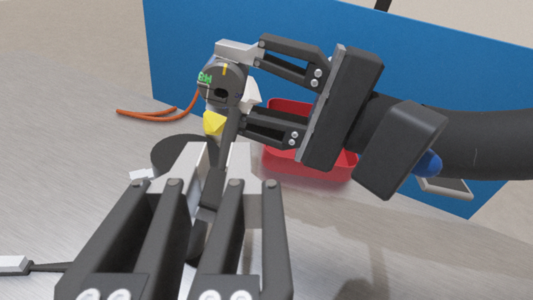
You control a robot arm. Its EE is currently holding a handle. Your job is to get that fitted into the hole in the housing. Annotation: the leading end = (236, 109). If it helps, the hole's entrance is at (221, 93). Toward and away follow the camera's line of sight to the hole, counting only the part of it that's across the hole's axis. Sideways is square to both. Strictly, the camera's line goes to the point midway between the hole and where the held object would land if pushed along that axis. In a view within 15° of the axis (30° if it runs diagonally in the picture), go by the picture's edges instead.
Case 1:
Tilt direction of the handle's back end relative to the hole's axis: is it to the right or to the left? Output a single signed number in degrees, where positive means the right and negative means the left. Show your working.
Leading end at (236, 109)
50 mm back along its center line: (226, 145)
If it were straight, that would be at (226, 145)
The difference has a component of 0.0 px to the left
At about 1.7 px/mm, that's 0.0 / 1.7 = 0.0 mm
Its back end leans asin(0.0 / 50) = 0° that way
So: 0

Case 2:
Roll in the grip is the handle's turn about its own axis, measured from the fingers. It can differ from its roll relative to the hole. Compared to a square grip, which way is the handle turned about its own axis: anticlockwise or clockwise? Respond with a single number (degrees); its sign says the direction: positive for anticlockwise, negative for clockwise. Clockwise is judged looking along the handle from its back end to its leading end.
-27

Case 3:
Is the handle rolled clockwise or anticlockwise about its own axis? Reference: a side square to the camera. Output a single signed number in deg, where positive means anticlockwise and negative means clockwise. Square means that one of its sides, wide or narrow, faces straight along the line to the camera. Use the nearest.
-10

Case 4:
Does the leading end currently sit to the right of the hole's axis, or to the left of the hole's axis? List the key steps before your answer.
Leading end at (236, 109), hole at (221, 93)
Gap along the axis ≈ 23.5 mm
Pushed straight in, it lands at (239, 97)
Its miss has a component of 18.2 px to the right
Scale that way ≈ 1.24 px/mm
Offset = 18.2 / 1.24 = 14.7 mm
So: Right

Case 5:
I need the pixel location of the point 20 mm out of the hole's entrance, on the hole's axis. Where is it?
(217, 103)

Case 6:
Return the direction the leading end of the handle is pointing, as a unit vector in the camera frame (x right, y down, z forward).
[0.01, -0.56, 0.83]
